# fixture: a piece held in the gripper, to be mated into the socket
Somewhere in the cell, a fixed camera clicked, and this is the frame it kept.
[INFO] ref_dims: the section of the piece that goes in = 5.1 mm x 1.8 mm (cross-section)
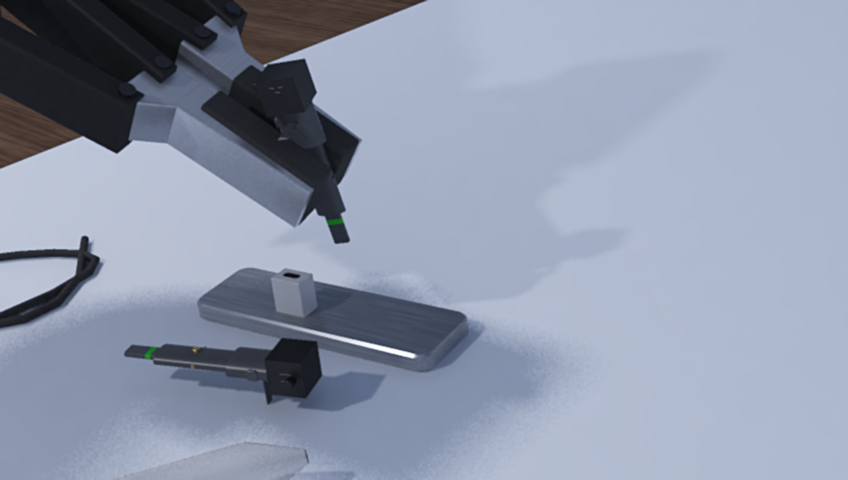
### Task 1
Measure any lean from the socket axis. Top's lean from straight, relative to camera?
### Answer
4° toward the camera.

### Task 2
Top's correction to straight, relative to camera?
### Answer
4° away from the camera.

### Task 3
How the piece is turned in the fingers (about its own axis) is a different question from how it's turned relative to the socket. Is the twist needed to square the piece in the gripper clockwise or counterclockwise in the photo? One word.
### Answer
clockwise

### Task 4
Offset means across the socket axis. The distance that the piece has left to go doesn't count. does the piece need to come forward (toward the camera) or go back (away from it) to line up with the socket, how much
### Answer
back, 5.6 mm

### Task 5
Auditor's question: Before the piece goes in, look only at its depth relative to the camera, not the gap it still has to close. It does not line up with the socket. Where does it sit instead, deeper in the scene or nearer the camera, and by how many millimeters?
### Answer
Nearer the camera, 5.6 mm

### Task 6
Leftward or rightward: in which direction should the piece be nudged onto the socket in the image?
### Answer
Leftward

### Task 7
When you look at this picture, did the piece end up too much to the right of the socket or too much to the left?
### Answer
right

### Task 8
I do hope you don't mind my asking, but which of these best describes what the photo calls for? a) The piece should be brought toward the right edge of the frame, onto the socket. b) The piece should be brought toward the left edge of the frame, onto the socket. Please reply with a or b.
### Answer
b

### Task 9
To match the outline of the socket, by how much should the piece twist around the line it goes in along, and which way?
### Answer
Clockwise, 17°.

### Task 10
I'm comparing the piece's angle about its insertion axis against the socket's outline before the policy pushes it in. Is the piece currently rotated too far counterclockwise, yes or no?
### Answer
Yes.

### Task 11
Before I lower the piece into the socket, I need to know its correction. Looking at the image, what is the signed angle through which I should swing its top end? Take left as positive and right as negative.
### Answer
-11°

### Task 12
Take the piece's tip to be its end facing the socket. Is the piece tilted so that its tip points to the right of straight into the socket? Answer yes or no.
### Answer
yes

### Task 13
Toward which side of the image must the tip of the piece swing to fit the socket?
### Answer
Left
